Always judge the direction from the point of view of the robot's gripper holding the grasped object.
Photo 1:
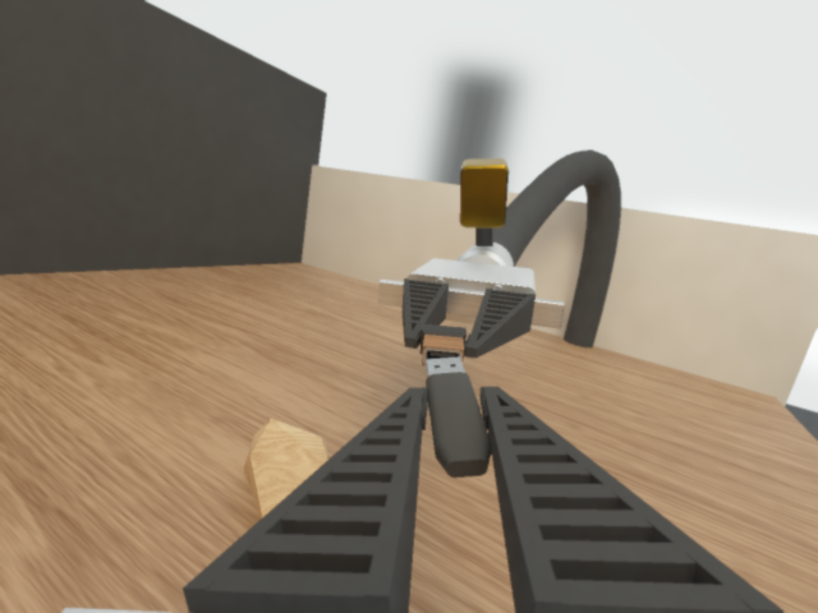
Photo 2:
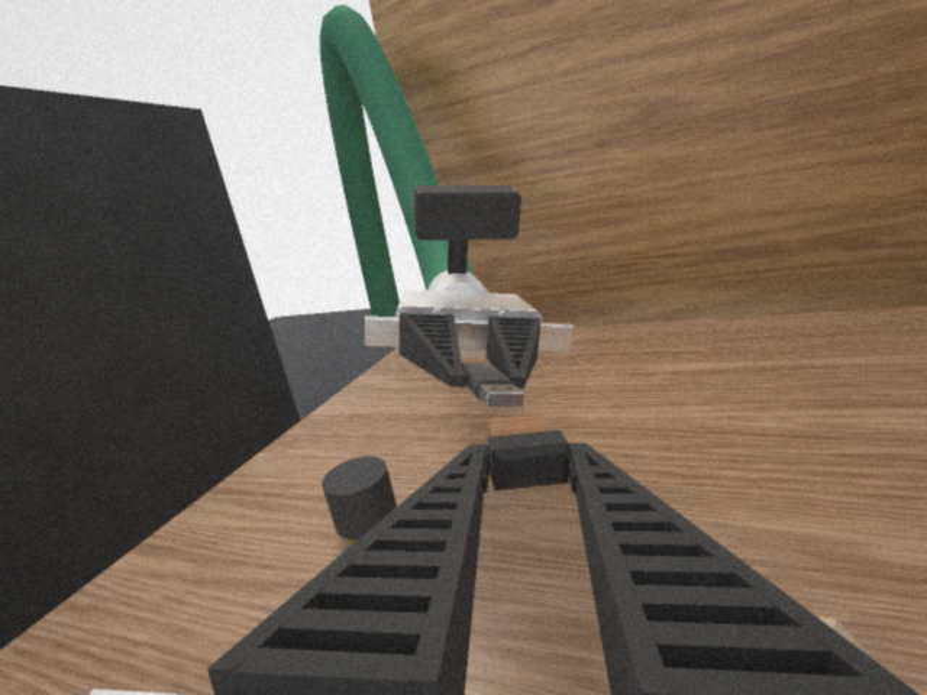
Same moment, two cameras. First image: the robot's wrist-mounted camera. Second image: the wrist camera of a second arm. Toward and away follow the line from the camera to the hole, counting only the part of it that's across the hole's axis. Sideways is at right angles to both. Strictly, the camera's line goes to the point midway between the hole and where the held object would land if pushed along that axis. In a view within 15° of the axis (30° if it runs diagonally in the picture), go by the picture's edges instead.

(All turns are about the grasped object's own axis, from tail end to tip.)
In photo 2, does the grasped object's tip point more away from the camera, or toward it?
Toward

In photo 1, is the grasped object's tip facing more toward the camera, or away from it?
Away
